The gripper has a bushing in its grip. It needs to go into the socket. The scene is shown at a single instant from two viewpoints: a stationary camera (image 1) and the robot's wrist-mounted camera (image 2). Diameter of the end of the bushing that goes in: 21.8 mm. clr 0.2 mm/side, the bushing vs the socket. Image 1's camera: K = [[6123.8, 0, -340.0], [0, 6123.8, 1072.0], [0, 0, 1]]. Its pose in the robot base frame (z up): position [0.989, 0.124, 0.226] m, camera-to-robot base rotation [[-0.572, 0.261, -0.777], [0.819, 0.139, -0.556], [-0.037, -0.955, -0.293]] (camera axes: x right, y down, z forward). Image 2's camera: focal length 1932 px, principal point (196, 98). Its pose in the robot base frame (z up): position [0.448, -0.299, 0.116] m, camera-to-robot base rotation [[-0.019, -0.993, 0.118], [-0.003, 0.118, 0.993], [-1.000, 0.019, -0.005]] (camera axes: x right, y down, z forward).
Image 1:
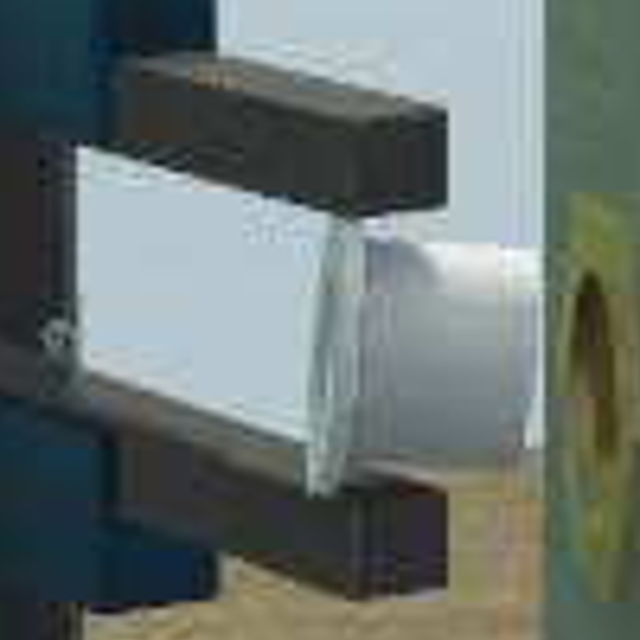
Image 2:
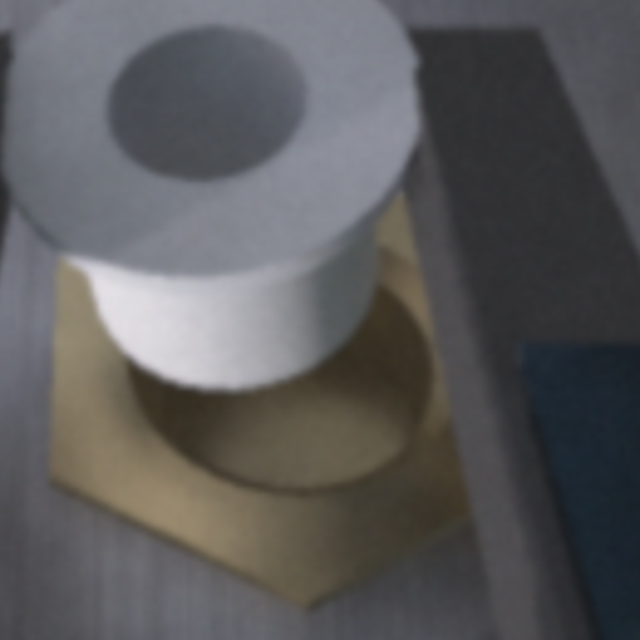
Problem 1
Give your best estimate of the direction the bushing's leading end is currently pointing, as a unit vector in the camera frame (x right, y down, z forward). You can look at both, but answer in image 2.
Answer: [0.12, 0.64, 0.76]
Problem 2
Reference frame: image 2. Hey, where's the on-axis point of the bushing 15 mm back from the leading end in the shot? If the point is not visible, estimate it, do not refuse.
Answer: (213, 142)
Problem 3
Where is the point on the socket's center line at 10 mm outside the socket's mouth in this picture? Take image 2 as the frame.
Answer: (298, 271)
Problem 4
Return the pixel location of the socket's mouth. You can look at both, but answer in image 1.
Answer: (592, 398)
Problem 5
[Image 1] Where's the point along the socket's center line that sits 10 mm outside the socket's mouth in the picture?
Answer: (492, 403)
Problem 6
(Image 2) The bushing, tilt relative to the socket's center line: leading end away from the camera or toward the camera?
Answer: Away
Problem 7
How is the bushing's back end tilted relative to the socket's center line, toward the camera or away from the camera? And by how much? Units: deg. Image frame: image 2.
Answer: Toward, 3.8 degrees
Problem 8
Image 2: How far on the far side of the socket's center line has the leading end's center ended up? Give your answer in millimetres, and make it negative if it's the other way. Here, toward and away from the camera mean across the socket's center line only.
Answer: 2.4
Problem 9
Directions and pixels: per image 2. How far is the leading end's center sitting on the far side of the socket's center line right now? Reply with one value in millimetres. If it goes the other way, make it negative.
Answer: 2.4
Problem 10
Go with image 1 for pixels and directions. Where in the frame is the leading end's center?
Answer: (522, 361)
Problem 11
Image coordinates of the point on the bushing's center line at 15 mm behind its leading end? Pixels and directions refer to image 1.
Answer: (370, 350)
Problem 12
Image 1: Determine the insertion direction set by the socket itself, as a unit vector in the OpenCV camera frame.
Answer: [1.00, -0.05, 0.02]
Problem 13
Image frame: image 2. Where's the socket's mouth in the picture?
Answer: (294, 351)
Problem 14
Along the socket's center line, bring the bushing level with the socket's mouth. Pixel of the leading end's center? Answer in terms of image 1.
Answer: (598, 358)
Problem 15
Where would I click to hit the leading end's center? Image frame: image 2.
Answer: (235, 264)
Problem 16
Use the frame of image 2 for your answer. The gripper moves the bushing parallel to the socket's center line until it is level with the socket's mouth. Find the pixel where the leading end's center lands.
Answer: (235, 324)
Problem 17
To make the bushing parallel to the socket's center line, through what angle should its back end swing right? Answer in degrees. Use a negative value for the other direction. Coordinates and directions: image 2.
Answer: 6.0
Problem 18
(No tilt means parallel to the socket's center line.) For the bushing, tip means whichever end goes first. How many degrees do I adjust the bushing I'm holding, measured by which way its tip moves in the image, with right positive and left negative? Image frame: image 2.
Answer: -6.0°
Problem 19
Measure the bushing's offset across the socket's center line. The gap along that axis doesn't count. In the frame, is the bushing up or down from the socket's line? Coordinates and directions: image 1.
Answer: It's up from the line in the frame.
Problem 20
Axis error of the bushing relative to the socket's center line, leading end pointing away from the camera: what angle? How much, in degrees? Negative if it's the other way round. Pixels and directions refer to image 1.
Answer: -2.1
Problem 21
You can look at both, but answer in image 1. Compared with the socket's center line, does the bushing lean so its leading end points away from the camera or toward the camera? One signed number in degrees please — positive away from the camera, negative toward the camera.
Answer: -2.1
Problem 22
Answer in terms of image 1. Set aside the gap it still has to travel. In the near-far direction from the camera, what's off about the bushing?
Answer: It's too near the camera.
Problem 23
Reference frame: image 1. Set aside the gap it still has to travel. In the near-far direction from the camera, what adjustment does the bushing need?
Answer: Move it farther from the camera.
